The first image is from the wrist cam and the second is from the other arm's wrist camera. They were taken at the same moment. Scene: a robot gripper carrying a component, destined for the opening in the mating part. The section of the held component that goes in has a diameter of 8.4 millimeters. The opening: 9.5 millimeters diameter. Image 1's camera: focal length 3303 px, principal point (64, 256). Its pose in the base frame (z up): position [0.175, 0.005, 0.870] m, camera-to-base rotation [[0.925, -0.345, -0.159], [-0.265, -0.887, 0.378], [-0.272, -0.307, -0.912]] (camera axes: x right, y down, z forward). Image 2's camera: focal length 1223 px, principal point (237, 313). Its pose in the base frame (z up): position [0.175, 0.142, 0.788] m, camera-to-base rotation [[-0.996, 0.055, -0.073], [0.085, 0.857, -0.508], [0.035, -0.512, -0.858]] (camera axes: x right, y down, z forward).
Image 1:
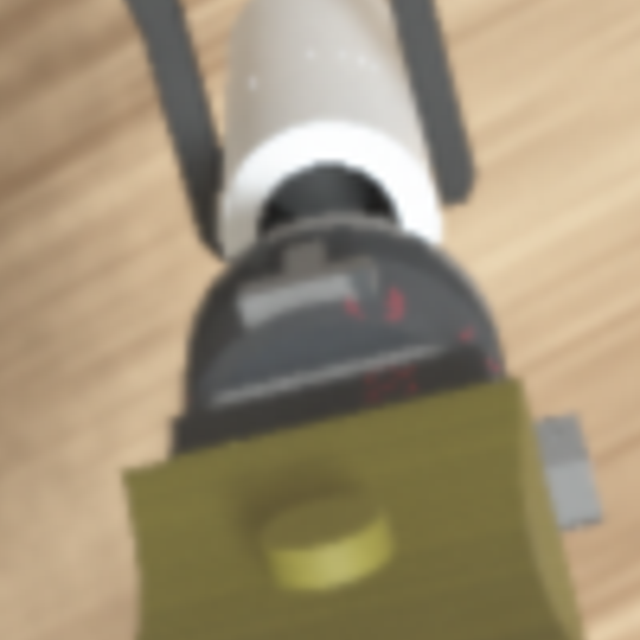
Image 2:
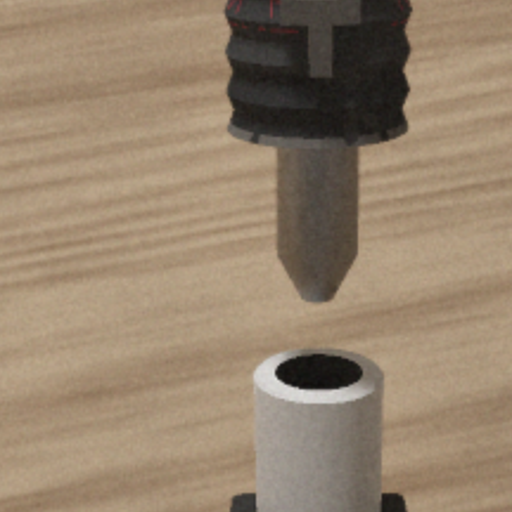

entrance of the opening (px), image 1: (329, 230)
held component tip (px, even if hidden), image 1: (335, 270)
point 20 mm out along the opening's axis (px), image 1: (337, 329)
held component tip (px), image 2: (317, 296)
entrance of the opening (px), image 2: (318, 371)
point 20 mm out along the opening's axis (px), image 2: (318, 193)
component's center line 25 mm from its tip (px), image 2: (317, 57)
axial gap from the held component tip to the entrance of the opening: 8.7 mm
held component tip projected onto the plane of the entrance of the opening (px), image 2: (317, 372)
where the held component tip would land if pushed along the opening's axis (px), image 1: (331, 230)

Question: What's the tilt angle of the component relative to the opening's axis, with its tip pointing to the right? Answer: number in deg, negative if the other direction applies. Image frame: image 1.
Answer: 0

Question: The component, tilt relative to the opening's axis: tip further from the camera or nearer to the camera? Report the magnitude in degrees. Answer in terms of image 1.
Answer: 0°
